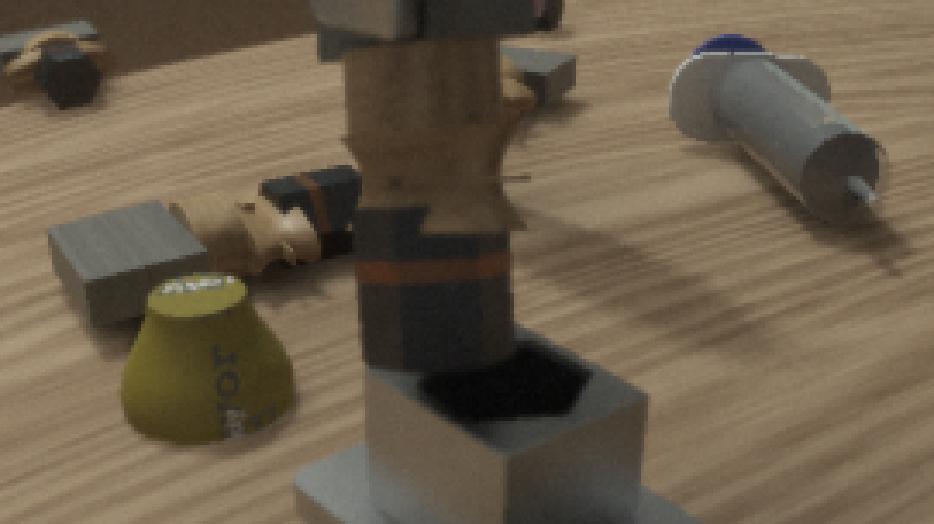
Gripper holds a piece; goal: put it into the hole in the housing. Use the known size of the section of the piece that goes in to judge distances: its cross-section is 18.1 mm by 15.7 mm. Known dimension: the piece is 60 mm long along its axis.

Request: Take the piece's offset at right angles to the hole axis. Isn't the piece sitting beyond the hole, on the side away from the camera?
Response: No
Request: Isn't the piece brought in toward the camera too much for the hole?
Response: Yes
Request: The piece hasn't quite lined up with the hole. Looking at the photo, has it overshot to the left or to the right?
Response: It has overshot to the left.
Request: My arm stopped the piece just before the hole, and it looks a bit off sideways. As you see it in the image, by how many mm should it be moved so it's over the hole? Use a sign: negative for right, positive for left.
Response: -8.0 mm
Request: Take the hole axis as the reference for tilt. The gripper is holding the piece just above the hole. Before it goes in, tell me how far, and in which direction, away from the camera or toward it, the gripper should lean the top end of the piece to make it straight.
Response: 20 degrees, toward the camera
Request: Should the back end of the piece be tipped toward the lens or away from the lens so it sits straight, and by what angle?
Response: Toward the lens, 20°
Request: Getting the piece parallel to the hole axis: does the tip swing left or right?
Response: left
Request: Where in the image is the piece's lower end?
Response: (439, 361)
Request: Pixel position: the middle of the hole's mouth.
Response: (505, 378)
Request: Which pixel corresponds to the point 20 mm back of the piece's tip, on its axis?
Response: (429, 193)
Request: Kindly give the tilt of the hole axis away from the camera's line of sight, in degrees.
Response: 61 deg
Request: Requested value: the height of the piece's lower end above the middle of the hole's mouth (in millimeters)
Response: 5.6 mm
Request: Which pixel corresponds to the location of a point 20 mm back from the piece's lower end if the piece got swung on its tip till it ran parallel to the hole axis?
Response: (439, 205)
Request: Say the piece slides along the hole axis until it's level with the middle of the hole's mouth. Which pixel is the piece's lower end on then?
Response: (439, 402)
